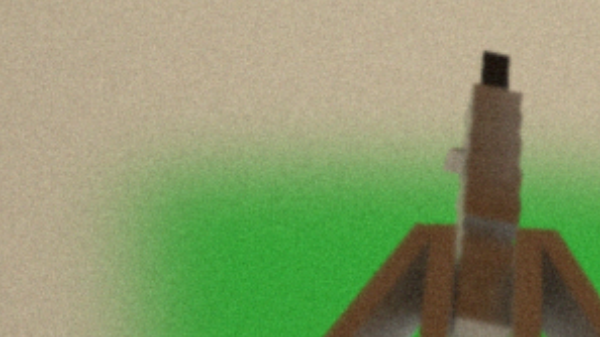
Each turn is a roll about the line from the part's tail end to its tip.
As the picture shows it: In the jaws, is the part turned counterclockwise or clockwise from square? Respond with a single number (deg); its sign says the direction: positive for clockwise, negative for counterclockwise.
+11

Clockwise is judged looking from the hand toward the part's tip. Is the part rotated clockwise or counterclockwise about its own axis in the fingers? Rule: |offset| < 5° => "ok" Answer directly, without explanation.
Clockwise
